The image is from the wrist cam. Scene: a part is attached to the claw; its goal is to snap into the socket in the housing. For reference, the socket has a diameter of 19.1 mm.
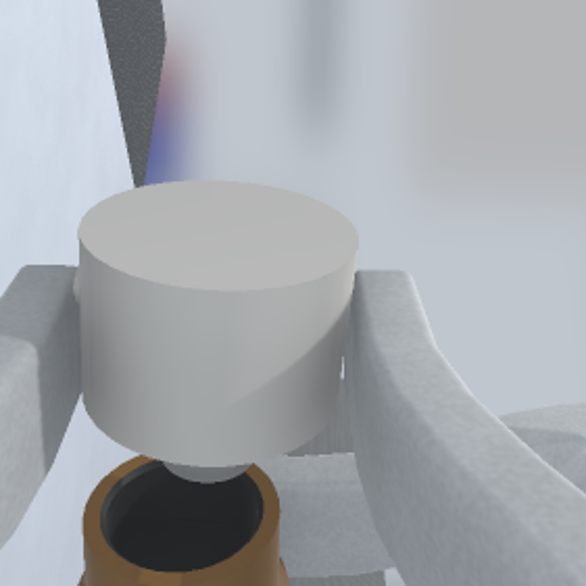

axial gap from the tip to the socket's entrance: 8 mm
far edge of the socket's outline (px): (183, 458)
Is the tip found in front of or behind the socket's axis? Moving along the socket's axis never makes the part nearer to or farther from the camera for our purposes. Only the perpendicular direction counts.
behind
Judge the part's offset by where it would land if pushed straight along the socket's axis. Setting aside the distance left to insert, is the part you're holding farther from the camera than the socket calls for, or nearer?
Farther
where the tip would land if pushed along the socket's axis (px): (207, 502)
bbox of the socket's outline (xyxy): [105, 458, 258, 567]
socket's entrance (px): (182, 508)
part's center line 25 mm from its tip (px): (218, 265)
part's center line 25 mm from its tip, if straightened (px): (207, 265)
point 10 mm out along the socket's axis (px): (182, 438)
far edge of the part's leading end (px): (206, 421)
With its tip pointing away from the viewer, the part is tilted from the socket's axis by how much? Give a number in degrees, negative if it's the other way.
0.0
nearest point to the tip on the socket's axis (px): (182, 455)
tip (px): (207, 450)
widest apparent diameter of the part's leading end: 95 px
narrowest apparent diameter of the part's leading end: 61 px
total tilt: 3.0°
